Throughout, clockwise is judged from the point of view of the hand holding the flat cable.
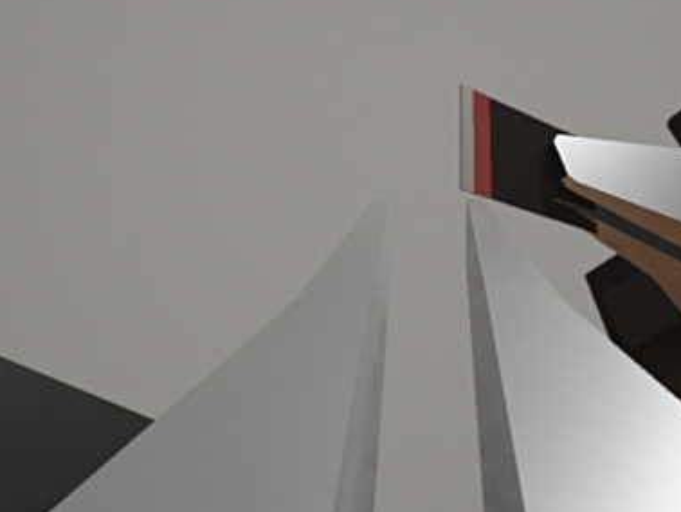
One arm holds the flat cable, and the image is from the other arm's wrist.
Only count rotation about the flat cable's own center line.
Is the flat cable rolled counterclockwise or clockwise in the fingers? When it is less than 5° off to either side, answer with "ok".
counterclockwise
